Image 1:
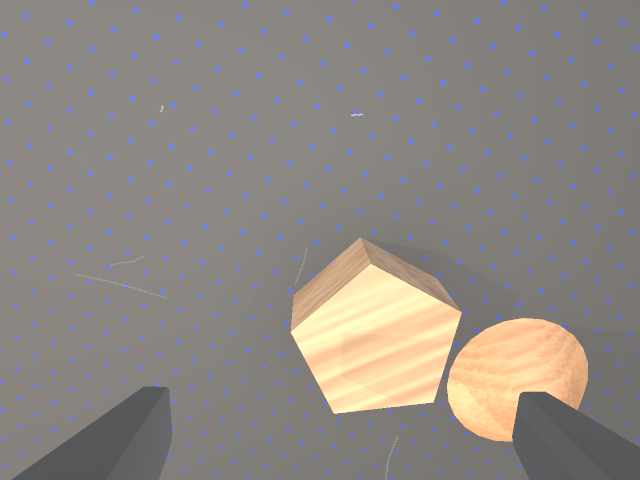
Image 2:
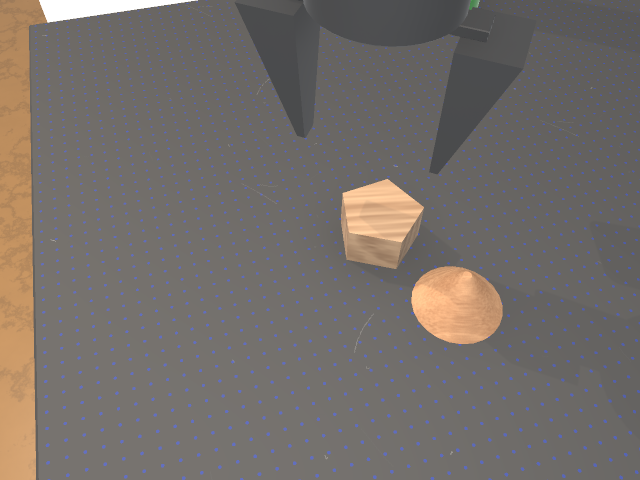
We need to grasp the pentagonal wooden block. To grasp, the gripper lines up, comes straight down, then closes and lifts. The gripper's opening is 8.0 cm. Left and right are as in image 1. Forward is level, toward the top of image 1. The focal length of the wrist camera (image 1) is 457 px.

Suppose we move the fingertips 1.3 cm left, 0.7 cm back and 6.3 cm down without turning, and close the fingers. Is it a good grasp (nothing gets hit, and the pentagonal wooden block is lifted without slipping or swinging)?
No.

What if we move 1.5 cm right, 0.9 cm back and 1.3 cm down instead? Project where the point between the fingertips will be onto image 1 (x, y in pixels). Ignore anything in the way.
[395, 408]

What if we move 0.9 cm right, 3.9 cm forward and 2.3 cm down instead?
[376, 223]
